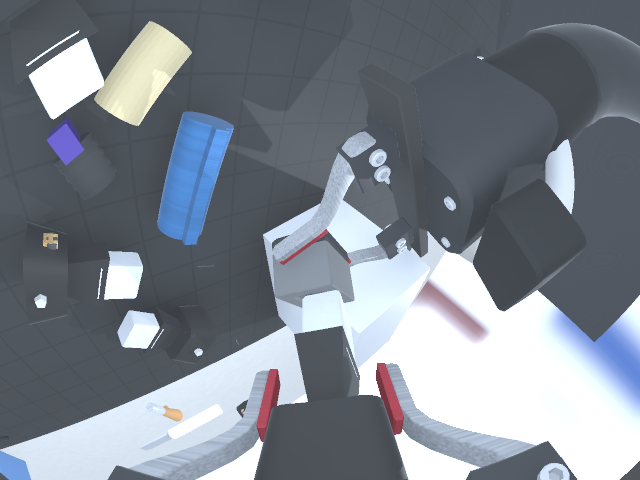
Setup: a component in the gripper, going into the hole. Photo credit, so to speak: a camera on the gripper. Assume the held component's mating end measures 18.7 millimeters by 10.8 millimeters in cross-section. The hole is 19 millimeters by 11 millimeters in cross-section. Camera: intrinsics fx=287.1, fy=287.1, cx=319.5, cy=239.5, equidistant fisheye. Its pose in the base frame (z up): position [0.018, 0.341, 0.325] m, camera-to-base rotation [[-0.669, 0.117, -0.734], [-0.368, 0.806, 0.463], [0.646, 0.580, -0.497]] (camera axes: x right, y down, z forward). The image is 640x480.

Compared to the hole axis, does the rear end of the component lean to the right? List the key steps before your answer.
Leading end at (328, 312)
30 mm back along its center line: (334, 407)
If it were straight, that would be at (340, 412)
The difference has a component of 5.9 px to the left
At about 3.89 px/mm, that's 5.9 / 3.89 = 1.5 mm
Its rear end leans asin(1.5 / 30) = 3° that way, so its leading end points to the right
So: no
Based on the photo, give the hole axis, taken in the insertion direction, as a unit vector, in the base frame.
[-0.35, -0.48, -0.81]
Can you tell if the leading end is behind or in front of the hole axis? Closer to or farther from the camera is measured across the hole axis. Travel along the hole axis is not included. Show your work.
Leading end at (328, 312), hole at (318, 299)
Gap along the axis ≈ 10.7 mm
Pushed straight in, it lands at (323, 278)
Its miss has a component of 19.7 px toward the viewer
Scale that way ≈ 0.77 px/mm
Offset = 19.7 / 0.77 = 25.6 mm
So: in front
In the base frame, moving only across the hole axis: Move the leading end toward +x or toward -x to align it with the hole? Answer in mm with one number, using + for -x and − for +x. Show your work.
Move to the right ≈ -2.8 mm, along [-0.69, -0.45, 0.57]
Move away from the viewer ≈ 25.5 mm, along [-0.63, 0.76, -0.17]
x: -2.8 × -0.69 + 25.5 × -0.63 = -14.1 mm
So: 14.1
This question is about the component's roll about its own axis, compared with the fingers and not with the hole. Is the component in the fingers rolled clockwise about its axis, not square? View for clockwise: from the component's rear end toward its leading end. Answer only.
no
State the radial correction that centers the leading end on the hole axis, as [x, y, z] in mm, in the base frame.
[-14.2, 20.6, -6.0]
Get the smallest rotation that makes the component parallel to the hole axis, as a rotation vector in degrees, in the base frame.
[-17, -15, 16]
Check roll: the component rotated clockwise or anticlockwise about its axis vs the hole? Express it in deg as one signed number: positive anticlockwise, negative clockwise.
-10
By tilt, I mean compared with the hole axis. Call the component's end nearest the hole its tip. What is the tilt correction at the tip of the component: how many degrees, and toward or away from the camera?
28° toward the camera
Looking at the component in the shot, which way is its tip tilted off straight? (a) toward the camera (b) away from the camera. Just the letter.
b
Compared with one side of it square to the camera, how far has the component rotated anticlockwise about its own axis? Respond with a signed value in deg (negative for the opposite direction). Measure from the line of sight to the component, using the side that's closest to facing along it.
11
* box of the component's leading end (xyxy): [302, 289, 350, 331]
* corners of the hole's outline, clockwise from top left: (294, 297), (322, 291), (338, 301), (314, 306)
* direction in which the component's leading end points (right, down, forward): [-0.03, -0.59, 0.81]
